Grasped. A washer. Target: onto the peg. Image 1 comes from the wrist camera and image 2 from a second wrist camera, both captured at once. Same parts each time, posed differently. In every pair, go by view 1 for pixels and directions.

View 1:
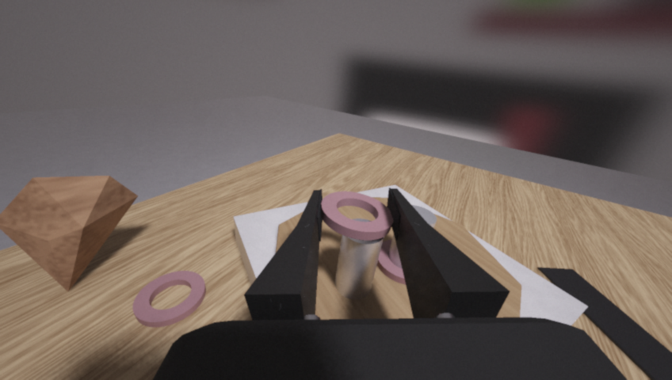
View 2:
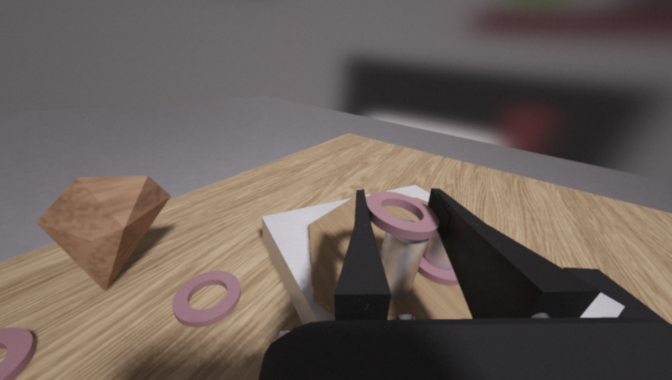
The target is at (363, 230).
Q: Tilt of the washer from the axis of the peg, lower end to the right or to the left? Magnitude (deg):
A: 5° left
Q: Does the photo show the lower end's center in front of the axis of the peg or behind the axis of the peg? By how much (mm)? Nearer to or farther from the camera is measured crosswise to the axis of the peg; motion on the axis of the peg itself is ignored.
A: 4 mm behind
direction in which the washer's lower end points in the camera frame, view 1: [-0.19, 0.87, 0.45]

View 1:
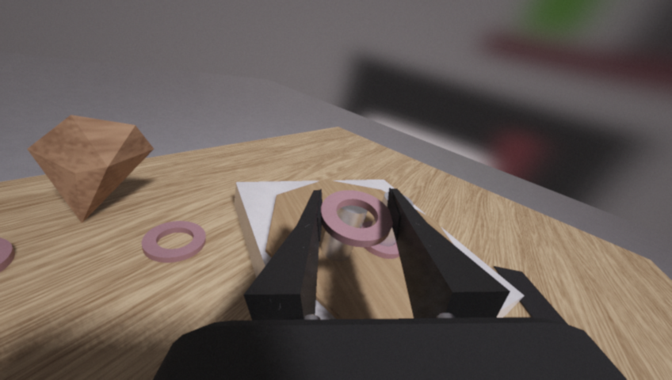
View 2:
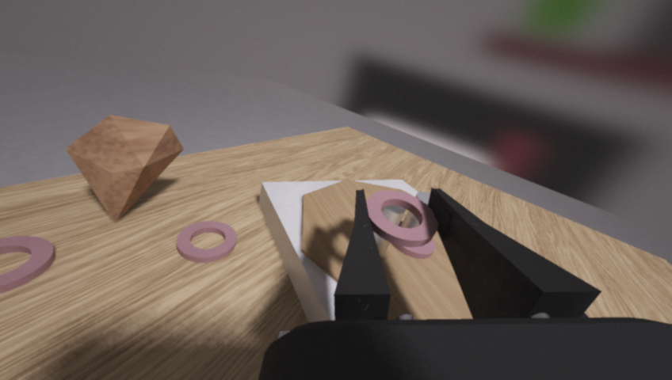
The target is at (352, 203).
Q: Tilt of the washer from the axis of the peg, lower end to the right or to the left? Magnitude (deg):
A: 3° right
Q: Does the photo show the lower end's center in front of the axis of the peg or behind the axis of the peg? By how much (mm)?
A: 23 mm in front
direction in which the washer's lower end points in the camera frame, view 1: [-0.16, 0.79, 0.60]

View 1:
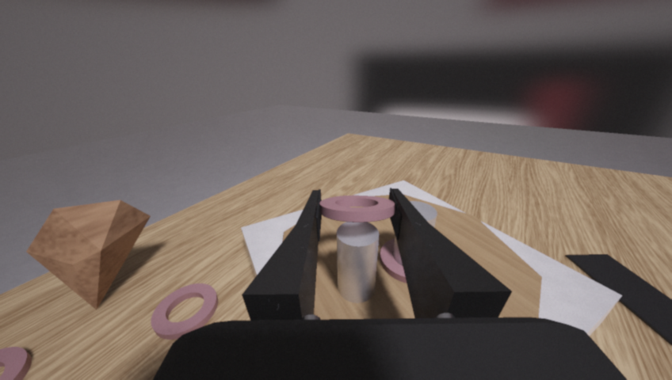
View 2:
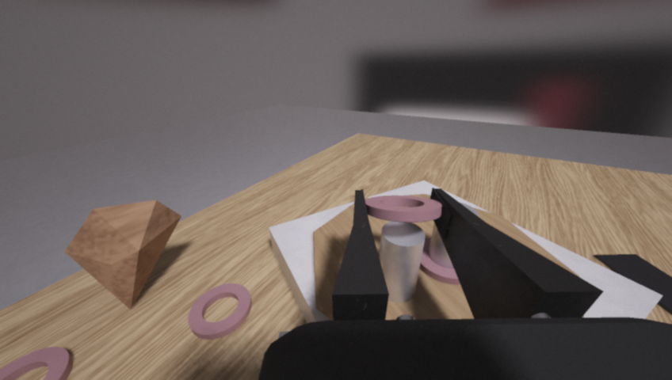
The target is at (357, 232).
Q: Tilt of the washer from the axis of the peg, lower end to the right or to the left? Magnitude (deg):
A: 1° right
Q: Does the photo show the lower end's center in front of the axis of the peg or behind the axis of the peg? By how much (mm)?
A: 7 mm behind
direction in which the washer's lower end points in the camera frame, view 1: [0.01, 0.99, 0.17]

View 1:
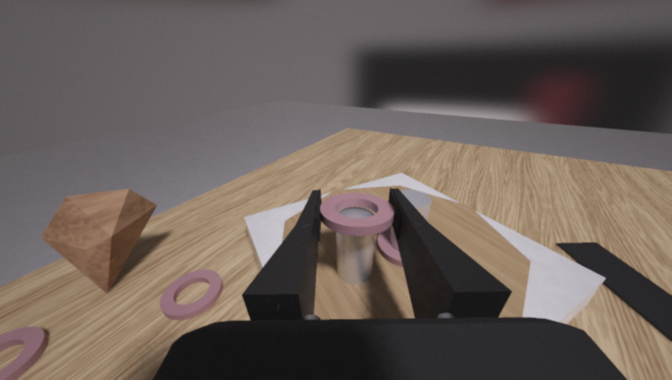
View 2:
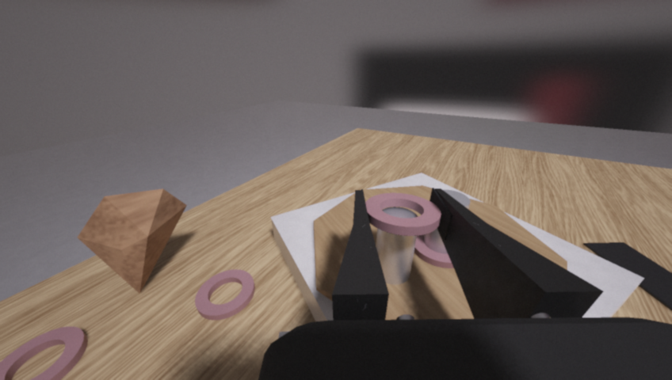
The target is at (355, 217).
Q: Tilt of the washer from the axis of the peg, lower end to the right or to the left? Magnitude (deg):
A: 1° left
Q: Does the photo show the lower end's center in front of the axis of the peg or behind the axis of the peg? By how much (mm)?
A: 3 mm in front
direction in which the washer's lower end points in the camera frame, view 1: [0.00, 0.92, 0.39]
